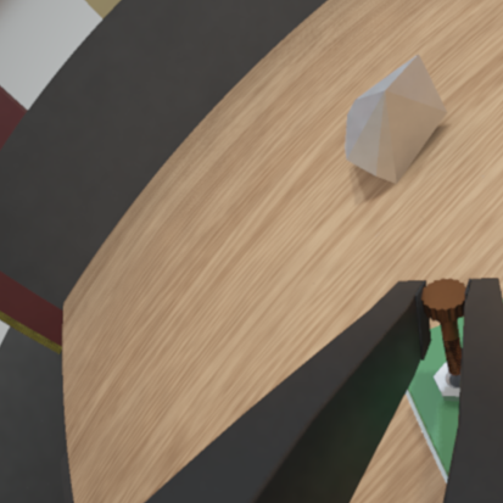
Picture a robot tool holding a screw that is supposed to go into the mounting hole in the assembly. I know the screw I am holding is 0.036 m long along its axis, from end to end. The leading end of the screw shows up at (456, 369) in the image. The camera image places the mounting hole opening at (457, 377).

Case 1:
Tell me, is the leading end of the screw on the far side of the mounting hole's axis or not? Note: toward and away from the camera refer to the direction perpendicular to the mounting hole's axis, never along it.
no
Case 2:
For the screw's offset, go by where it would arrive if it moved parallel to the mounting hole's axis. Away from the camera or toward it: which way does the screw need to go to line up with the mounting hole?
away
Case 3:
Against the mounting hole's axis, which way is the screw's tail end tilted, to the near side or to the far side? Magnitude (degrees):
7.0° to the far side
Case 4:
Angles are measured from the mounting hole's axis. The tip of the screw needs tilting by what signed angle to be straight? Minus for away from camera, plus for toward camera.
-7.0°
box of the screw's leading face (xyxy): [447, 363, 464, 375]
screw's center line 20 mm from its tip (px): (450, 330)
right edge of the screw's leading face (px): (464, 368)
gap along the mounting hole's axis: 15 mm
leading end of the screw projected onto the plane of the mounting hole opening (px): (460, 390)
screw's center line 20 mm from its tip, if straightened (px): (449, 336)
